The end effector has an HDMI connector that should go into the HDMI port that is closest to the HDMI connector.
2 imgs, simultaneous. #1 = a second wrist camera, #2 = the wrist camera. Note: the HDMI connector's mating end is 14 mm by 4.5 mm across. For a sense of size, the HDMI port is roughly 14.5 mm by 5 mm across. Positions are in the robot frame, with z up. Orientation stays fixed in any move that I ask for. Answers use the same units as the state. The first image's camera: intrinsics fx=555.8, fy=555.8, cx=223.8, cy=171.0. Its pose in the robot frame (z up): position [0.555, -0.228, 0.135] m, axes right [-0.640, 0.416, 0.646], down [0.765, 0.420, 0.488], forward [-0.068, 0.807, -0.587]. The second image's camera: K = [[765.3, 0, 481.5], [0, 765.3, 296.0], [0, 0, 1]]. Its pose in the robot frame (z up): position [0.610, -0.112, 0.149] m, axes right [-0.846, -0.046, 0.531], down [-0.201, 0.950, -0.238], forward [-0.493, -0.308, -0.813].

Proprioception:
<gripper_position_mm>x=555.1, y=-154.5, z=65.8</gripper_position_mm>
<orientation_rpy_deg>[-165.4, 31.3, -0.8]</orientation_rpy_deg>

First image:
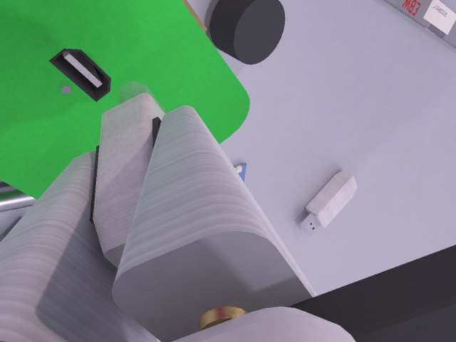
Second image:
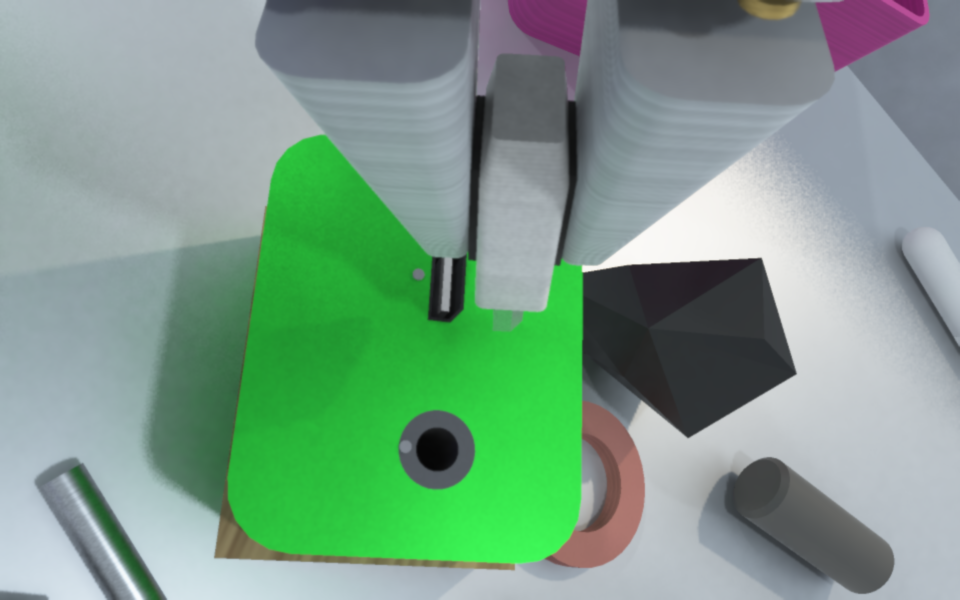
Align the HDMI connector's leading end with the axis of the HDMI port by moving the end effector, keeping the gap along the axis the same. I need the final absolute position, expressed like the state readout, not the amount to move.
x=561.9, y=-160.4, z=63.8
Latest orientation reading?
[-165.4, 31.3, -0.8]
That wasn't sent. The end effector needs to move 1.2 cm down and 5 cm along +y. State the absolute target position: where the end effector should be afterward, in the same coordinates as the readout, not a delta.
x=555.1, y=-104.5, z=53.8
